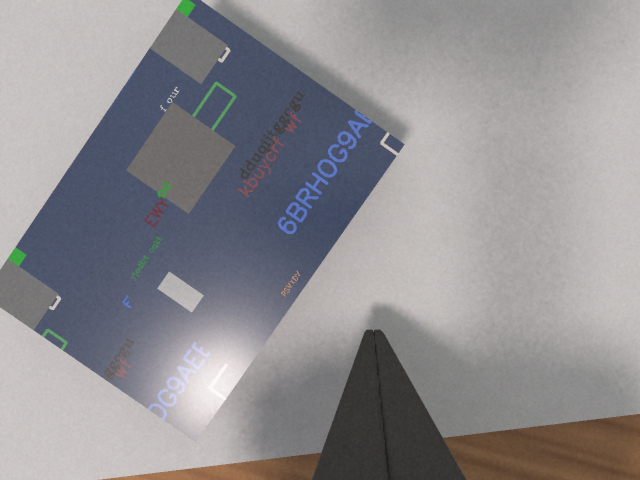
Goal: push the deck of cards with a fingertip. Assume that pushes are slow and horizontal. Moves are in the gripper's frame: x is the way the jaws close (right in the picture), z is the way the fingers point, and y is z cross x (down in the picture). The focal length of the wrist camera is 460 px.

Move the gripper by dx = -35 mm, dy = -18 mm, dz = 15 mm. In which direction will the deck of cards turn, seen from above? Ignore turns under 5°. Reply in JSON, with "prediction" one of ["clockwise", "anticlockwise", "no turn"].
{"prediction": "no turn"}
